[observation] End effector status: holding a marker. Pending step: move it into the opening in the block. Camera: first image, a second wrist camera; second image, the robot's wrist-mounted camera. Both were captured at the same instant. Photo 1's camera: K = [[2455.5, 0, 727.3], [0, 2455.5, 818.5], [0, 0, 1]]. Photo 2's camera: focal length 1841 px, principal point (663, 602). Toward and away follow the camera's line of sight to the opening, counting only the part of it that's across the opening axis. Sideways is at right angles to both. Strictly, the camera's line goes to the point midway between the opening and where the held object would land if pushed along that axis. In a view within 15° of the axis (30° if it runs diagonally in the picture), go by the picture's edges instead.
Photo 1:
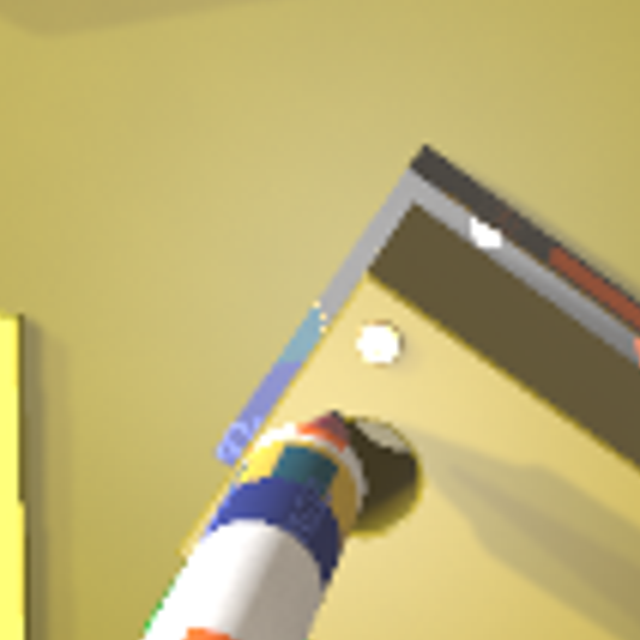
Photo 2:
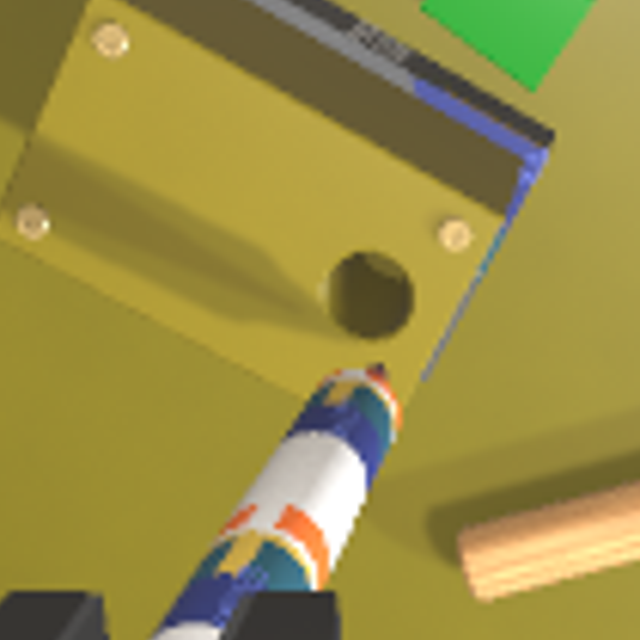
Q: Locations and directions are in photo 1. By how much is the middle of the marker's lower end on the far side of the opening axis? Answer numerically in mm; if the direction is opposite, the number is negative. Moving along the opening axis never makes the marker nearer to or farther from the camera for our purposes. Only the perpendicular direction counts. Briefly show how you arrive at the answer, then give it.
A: Photo 1: leading end at (336, 415), opening at (361, 478)
Photo 2: leading end at (380, 367), opening at (367, 296)
Let g be the gap along the axis, d the offset away from photo 1's camera, and s the offset to the right in photo 1
s ≈ -5.7 mm
In photo 1 it looks -5.1 mm out along the axis: 0.31 g + 0.95 d + 0.03 s = -5.1
In photo 2 it looks 8.1 mm out along the axis: 0.3 g - 0.94 d + 0.14 s = 8.1
Solving: g = 6.6 mm, d = -7.4 mm
Answer: -7.4
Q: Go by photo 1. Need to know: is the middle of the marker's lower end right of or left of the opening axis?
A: Left
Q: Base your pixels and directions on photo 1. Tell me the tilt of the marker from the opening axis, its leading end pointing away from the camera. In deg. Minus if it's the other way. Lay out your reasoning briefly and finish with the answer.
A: Leading end at (336, 415)
50 mm back along its center line: (260, 572)
If it were straight, that would be at (258, 552)
The difference has a component of 16.1 px away from the camera
At about 10.08 px/mm, that's 16.1 / 10.08 = 1.6 mm
Its back end leans asin(1.6 / 50) = 2° that way, so its leading end points towards the camera
Answer: -2
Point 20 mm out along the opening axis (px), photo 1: (336, 530)
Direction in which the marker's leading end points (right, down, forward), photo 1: [0.00, -0.44, 0.90]
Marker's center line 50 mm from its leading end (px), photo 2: (321, 471)
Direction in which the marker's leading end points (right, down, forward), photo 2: [0.01, -0.38, 0.93]
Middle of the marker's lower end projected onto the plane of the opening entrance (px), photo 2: (386, 354)
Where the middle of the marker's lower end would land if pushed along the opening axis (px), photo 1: (345, 400)
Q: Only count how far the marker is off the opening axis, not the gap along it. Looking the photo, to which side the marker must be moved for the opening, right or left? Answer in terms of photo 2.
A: Left
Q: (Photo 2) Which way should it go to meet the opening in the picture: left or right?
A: Left
